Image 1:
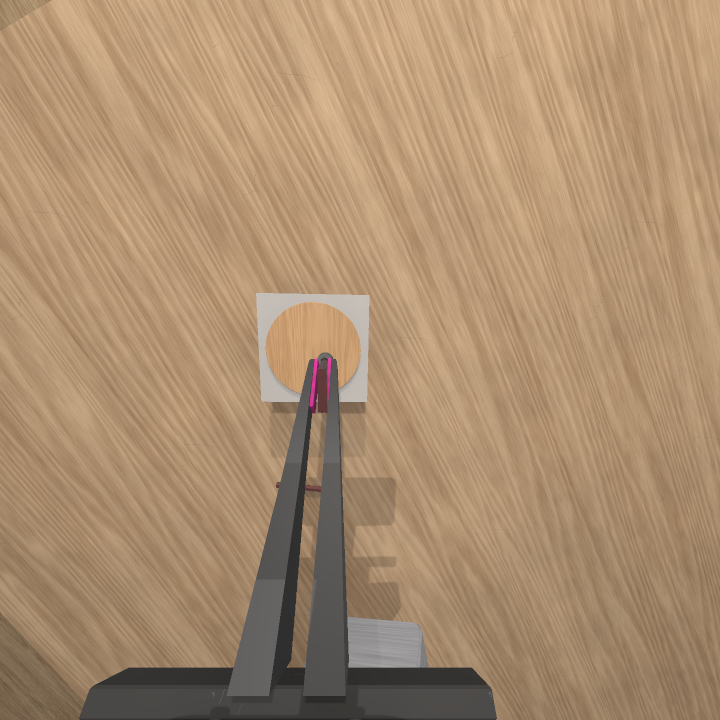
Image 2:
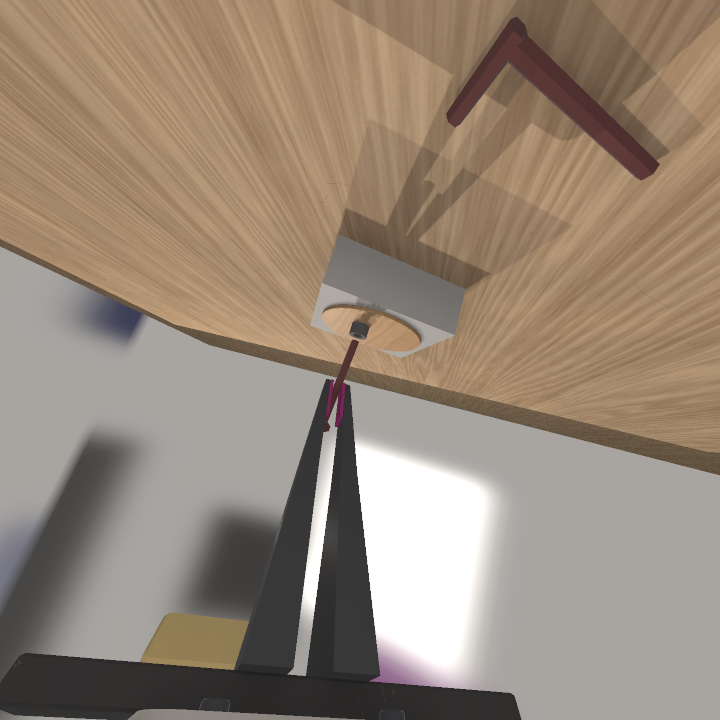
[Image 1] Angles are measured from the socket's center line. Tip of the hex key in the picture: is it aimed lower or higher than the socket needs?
lower
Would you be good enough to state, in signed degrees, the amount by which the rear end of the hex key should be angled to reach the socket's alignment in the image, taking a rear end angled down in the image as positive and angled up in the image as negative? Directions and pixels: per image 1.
+5°
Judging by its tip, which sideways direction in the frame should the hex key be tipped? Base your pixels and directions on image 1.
Right
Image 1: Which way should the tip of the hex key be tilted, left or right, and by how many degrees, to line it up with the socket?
Right, 4 degrees
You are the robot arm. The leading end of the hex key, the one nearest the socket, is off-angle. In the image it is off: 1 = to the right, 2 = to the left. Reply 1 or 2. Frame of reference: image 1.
2
